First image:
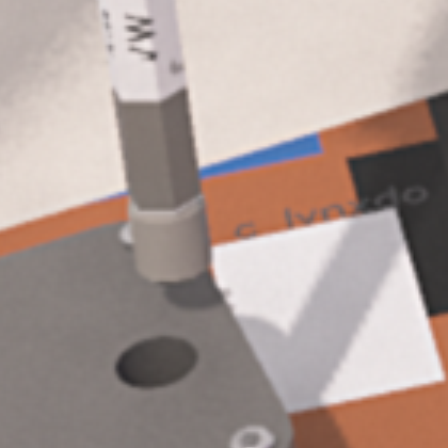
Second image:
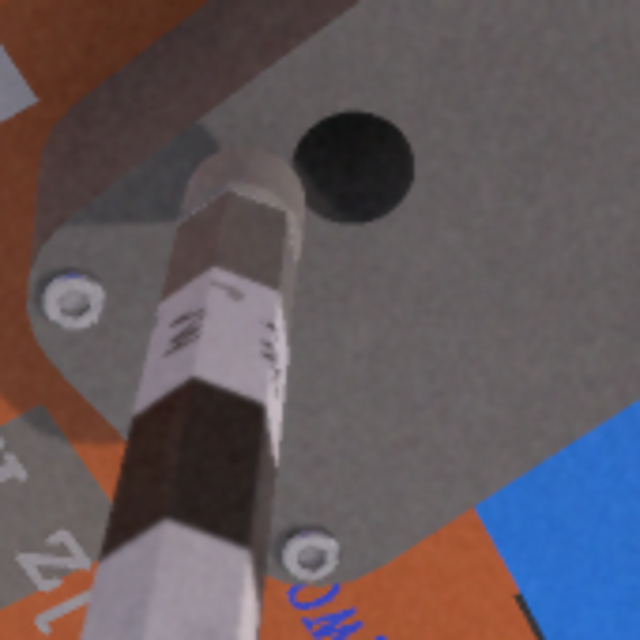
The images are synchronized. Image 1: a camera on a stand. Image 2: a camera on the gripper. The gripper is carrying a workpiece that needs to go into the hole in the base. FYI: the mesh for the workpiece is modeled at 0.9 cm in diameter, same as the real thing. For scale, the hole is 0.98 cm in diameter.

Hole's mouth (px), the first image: (156, 362)
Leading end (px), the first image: (175, 269)
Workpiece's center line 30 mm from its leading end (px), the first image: (142, 41)
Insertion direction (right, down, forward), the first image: [0.15, 0.79, 0.60]
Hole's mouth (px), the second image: (353, 168)
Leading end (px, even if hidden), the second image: (245, 197)
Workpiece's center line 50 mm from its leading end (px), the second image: (191, 521)
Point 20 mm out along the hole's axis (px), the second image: (382, 264)
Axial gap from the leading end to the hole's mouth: 6.9 mm
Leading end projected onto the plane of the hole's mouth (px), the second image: (240, 167)
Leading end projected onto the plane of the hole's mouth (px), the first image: (185, 316)
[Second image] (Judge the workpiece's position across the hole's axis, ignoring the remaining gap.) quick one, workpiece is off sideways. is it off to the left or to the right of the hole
to the left
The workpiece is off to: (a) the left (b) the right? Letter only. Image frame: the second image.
a
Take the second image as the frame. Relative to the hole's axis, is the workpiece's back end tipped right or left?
Left
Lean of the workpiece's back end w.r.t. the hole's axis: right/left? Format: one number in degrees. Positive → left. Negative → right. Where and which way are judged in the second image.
6
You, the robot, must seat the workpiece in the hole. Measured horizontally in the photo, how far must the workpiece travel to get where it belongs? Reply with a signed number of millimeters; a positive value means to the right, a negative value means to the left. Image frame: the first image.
-4.5 mm
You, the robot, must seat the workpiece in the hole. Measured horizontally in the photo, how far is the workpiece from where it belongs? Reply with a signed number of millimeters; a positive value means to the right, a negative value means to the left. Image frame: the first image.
+4.5 mm
